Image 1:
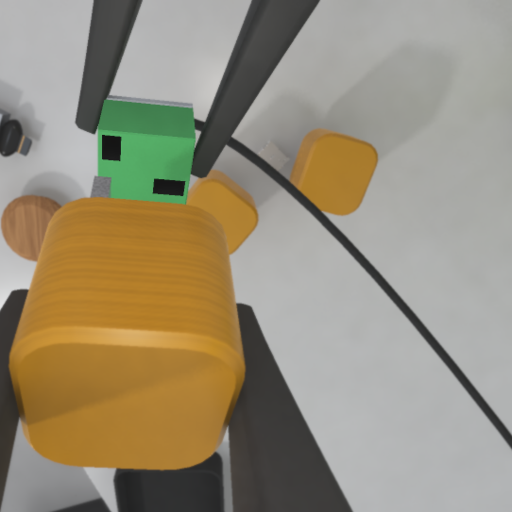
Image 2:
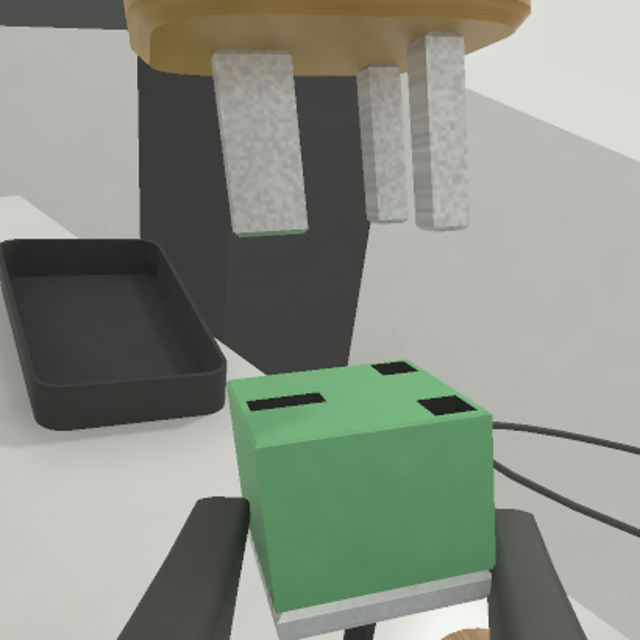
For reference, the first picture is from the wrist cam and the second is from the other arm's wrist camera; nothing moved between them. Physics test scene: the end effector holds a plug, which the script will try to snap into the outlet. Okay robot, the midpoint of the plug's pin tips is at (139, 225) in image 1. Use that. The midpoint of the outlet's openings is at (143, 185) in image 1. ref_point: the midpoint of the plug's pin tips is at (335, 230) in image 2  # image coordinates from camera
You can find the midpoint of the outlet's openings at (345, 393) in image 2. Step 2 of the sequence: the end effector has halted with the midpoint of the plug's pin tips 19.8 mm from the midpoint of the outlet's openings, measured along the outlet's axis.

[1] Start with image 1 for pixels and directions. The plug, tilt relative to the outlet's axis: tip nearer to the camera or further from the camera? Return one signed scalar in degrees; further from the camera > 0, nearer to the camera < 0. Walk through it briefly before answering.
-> If it were straight, the plug would be seen about 37° from end-on
It's seen about 37° from end-on
Its tail end leans 37 - 37 = 0°
=> 0
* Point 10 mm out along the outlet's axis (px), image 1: (142, 204)
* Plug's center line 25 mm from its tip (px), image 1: (134, 292)
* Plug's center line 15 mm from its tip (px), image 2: (323, 90)
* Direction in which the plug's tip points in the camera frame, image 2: [0.04, 0.94, 0.34]
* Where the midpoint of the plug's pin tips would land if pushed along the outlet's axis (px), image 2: (349, 394)
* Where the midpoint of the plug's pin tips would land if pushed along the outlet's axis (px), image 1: (142, 184)
